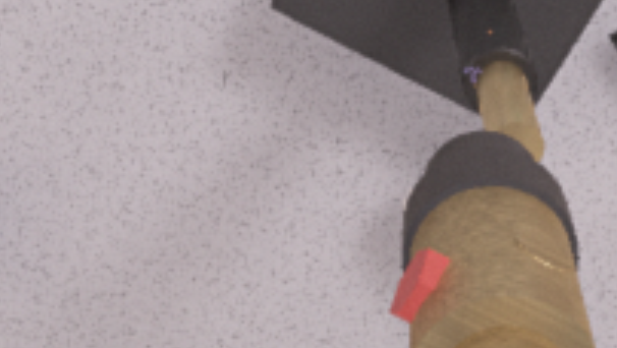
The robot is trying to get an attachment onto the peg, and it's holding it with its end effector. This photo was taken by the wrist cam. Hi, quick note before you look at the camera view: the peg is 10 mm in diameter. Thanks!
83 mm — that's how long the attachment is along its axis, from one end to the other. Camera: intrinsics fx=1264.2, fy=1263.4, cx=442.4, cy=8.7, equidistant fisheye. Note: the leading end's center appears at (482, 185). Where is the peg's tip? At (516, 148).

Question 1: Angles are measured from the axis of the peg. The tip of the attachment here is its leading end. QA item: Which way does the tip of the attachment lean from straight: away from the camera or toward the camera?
The tip leans 4° away from the camera.
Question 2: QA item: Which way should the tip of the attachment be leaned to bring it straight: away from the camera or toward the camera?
The tip should be leaned 4° toward the camera.
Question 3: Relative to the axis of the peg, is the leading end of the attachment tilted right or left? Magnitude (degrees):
Right, 1°
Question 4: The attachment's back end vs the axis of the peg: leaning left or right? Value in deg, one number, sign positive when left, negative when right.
1
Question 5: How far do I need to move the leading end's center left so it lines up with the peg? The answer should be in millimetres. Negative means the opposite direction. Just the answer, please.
-7.0
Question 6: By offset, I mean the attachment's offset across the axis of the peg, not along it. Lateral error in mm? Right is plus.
-7.0 mm
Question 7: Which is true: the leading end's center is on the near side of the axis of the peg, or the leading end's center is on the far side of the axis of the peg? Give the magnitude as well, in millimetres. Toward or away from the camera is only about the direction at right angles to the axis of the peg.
Near side, 2.3 mm
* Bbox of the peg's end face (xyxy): [488, 122, 544, 173]
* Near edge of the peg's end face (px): (511, 123)
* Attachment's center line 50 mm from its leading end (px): (499, 336)
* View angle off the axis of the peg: 25°
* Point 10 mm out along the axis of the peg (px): (522, 173)
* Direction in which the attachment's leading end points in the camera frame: [-0.02, -0.25, 0.97]
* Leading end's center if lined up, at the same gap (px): (526, 188)
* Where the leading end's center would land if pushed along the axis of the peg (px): (474, 145)
